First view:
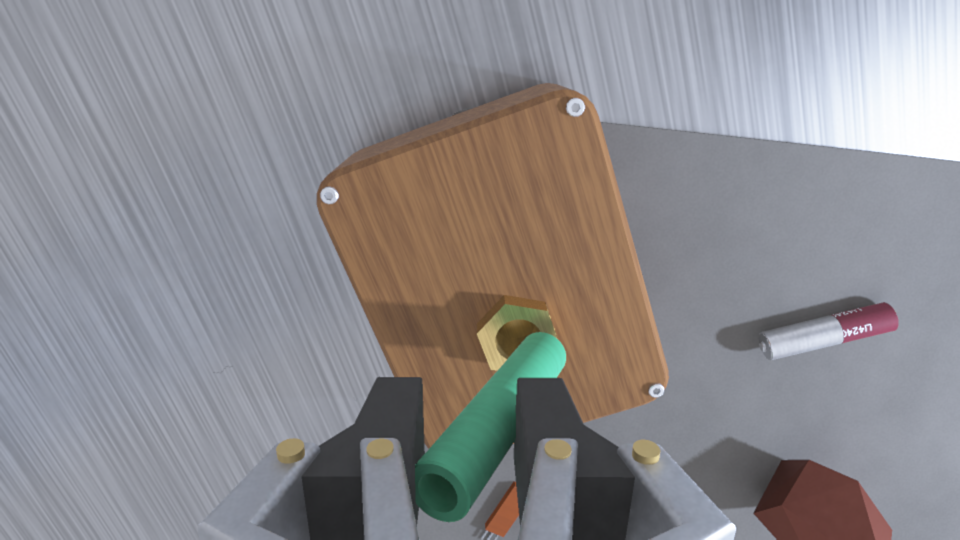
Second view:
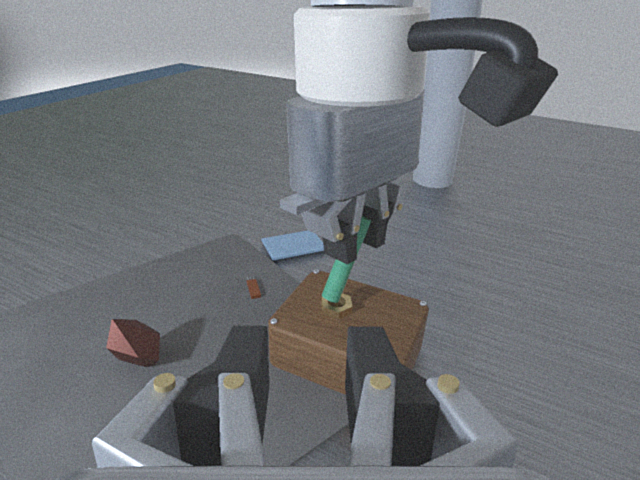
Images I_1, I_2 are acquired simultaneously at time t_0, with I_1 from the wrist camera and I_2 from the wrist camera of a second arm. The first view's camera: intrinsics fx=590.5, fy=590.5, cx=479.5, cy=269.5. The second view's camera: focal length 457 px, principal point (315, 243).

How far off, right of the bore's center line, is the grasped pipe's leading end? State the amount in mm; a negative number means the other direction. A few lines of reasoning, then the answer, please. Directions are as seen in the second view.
Tip at (330, 297), bore at (336, 301)
Gap along the axis ≈ 6.1 mm
Pushed straight in, it lands at (329, 304)
Its miss has a component of 6.7 px left
Scale that way ≈ 1.39 px/mm
Offset = 6.7 / 1.39 = 4.8 mm
Final answer: -4.8
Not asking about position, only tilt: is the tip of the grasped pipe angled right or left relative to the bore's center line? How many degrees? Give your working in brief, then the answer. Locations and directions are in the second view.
Tip at (330, 297)
50 mm back along its center line: (355, 233)
If it were straight, that would be at (333, 237)
The difference has a component of 22.2 px right
At about 1.5 px/mm, that's 22.2 / 1.5 = 14.8 mm
Its back end leans asin(14.8 / 50) = 17° that way, so its tip points left
Final answer: Left, 17°
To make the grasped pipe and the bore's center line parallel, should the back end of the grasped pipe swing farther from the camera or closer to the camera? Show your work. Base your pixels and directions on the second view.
If it were straight, the grasped pipe would be seen about 52° from end-on
It's seen about 71° from end-on
Its back end leans 71 - 52 = 19° farther from the camera, so its tip points closer to the camera
Final answer: Closer
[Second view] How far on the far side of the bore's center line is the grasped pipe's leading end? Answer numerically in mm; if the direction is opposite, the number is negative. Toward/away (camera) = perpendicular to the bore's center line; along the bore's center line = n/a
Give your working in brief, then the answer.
The second view: tip at (330, 297), bore at (336, 301)
The first view: tip at (543, 354), bore at (518, 340)
Let g be the gap along the axis, d the offset away from the second view's camera, and s the offset to the right in the second view
s ≈ -4.8 mm
In the second view it looks 2.2 mm out along the axis: 0.78 g + 0.62 d + 0.01 s = 2.2
In the first view it looks 6.0 mm across the axis (right is positive): -0.85 d - 0.52 s = 6.0
Solving: g = 6.2 mm, d = -4.1 mm
Final answer: -4.1
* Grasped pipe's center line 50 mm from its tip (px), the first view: (465, 456)
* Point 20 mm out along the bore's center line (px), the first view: (524, 377)
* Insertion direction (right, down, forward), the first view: [-0.01, -0.34, 0.94]
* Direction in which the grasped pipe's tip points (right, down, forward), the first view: [0.40, -0.29, 0.87]
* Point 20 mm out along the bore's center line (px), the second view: (338, 279)
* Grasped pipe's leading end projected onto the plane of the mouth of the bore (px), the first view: (540, 343)
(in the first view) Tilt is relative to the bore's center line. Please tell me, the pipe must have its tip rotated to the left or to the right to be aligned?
To the left.
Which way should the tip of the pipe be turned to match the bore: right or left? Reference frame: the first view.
Left
